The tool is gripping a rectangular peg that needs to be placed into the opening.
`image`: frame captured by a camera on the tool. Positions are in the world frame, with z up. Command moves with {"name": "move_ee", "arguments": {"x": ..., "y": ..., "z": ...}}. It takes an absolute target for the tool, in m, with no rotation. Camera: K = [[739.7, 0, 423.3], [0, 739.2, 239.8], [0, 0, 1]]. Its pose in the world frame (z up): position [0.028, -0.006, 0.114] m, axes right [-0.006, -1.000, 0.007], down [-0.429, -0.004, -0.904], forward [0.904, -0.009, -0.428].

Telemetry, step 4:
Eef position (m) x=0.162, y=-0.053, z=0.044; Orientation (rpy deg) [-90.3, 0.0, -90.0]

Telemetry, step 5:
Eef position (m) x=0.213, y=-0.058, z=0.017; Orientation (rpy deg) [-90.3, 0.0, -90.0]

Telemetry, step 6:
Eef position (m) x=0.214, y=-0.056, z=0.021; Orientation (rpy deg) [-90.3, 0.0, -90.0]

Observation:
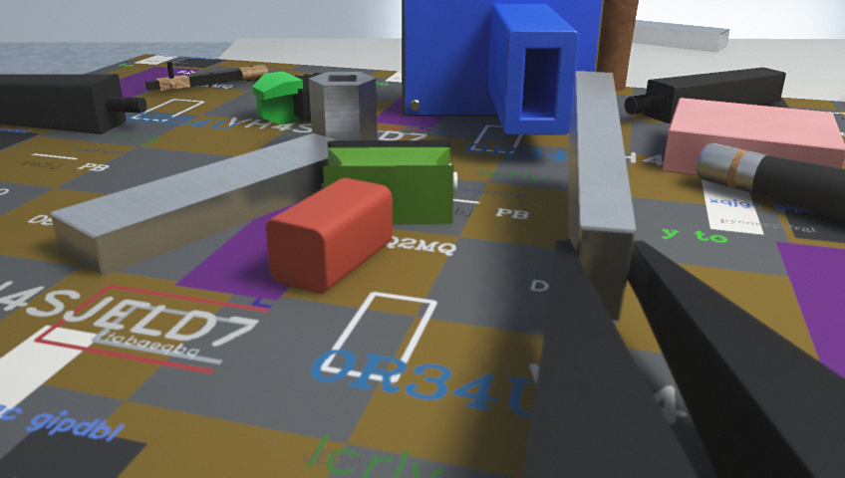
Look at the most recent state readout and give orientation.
[-90.3, 0.0, -90.0]
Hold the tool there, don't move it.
{"name": "move_ee", "arguments": {"x": 0.214, "y": -0.056, "z": 0.021}}
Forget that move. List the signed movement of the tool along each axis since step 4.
x=0.052, y=-0.003, z=-0.023
